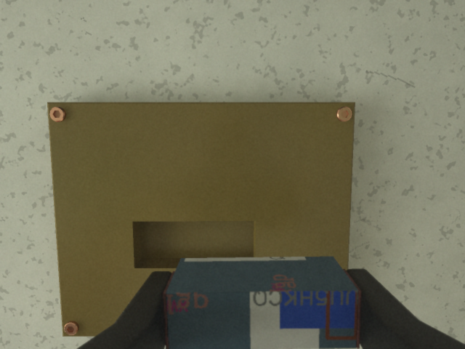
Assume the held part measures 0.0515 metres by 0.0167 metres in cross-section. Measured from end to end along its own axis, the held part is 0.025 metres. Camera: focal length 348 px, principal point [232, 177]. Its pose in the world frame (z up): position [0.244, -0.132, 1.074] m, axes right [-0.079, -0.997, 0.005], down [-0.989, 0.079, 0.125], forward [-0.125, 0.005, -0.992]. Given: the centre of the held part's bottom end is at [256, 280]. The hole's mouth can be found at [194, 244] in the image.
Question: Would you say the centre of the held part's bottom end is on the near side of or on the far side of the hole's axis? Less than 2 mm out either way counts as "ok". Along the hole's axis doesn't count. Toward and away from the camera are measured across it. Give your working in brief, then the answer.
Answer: Leading end at [256, 280], hole at [194, 244]
Gap along the axis ≈ 45.3 mm
Pushed straight in, it lands at [249, 240]
Its miss has a component of 9.2 px to the near side
Scale that way ≈ 2.05 px/mm
Offset = 9.2 / 2.05 = 4.5 mm
Answer: near side
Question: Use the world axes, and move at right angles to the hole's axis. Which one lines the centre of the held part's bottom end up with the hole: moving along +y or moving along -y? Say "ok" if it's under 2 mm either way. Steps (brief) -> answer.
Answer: Move right ≈ -25.8 mm, along [-0.16, -0.99, 0.00]
Move to the far side ≈ 4.5 mm, along [-0.99, 0.16, 0.00]
y: -25.8 × -0.99 + 4.5 × 0.16 = 26.3 mm
Answer: +y
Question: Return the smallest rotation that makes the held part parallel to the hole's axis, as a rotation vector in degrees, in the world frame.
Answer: [1, 1, 0]
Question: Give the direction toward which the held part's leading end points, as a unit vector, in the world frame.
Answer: [0.02, -0.02, -1.00]
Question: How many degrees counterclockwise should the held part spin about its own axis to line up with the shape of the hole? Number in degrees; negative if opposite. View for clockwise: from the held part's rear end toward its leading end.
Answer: -1
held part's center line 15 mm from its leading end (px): [259, 302]
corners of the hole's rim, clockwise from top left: [132, 221], [255, 221], [255, 267], [134, 268]
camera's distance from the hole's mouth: 16.8 cm
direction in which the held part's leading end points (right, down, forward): [0.01, -0.14, 0.99]
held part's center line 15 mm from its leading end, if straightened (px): [260, 301]
